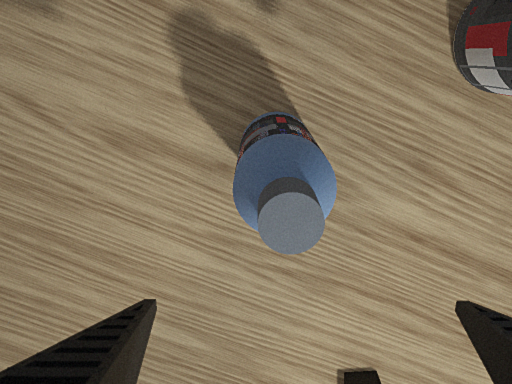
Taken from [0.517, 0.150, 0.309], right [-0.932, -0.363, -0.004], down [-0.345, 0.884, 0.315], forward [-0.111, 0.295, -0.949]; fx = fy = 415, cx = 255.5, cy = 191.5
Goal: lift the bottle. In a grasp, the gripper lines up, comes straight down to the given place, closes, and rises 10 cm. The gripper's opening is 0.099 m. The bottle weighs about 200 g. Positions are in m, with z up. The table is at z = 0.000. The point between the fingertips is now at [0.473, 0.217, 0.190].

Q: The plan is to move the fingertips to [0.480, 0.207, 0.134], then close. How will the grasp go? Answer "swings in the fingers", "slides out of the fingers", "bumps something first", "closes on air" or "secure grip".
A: secure grip

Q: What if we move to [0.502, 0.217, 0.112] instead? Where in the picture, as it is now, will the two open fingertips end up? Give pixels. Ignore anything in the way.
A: [137, 197] and [334, 197]

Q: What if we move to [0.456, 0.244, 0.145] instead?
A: [197, 306] and [413, 307]

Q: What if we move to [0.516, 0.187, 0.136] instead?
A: [109, 142] and [344, 143]

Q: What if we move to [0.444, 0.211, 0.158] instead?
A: [249, 269] and [491, 270]

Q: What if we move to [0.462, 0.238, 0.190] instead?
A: [169, 360] and [453, 362]

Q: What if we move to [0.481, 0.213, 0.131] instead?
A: [173, 218] and [388, 218]

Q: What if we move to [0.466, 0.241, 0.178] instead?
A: [164, 343] and [426, 344]
